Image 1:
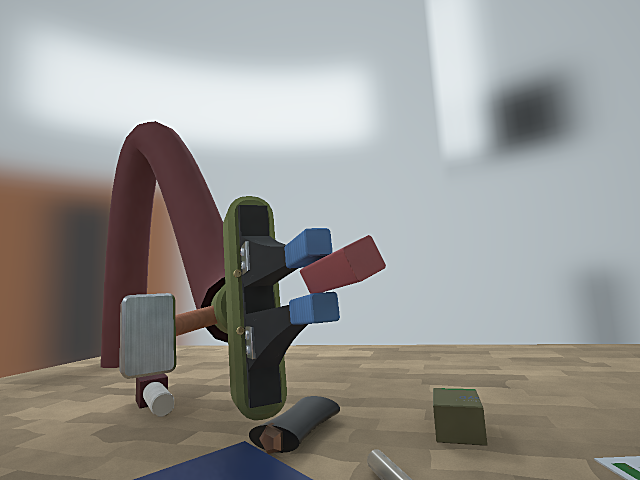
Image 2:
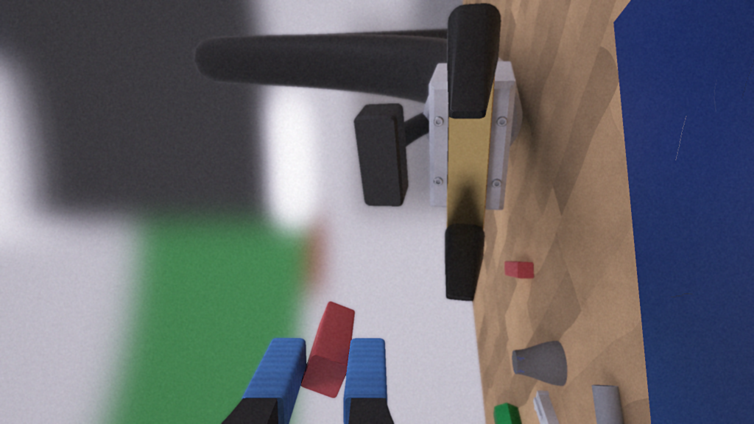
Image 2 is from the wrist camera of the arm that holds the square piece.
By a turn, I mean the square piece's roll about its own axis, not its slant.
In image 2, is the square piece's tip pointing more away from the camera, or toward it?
Away
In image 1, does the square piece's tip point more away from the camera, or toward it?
Toward
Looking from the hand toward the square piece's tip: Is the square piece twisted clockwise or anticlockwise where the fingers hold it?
Clockwise
